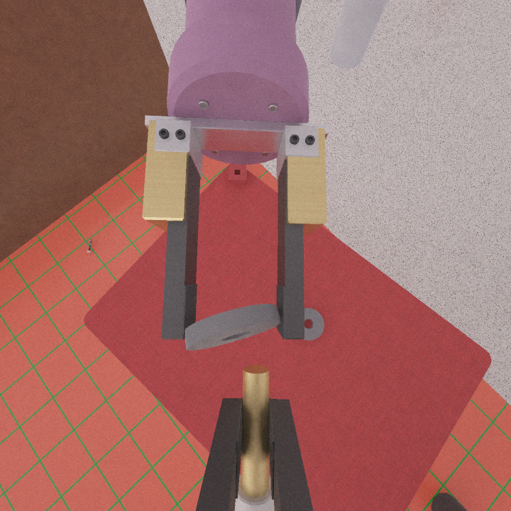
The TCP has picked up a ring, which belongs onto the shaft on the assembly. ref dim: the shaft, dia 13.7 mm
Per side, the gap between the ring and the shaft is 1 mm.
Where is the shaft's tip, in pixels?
[256, 369]
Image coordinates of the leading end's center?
[236, 336]
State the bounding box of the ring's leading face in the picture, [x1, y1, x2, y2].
[186, 320, 281, 350]
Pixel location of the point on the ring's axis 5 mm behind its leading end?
[233, 326]
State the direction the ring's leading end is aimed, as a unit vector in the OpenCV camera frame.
[0.27, 0.86, -0.42]
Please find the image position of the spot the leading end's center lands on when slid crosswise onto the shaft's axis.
[256, 334]
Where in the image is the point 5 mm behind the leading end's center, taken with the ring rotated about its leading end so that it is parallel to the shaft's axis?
[236, 326]
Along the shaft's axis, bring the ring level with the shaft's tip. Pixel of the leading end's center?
[235, 371]
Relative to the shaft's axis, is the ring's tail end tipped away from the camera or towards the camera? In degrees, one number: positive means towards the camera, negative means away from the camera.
-16
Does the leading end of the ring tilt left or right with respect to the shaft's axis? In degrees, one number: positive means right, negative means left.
16
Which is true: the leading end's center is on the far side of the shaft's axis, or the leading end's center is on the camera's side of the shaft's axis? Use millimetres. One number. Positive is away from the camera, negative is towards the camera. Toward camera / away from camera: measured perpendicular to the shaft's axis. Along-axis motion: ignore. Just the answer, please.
-4.3
